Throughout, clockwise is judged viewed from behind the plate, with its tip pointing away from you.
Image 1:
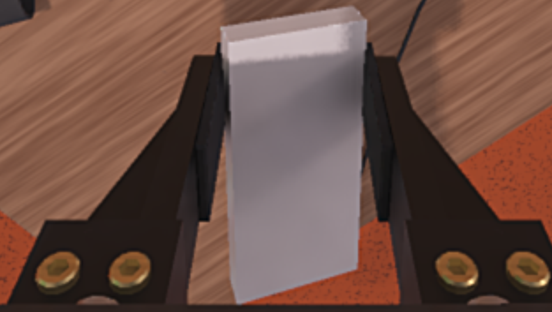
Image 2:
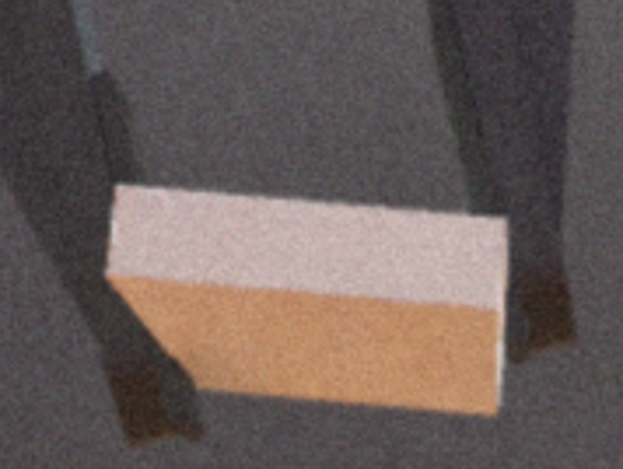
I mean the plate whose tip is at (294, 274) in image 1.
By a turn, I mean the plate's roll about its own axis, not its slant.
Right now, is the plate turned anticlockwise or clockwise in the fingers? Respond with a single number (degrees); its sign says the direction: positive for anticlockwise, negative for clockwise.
18

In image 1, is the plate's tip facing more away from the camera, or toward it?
away
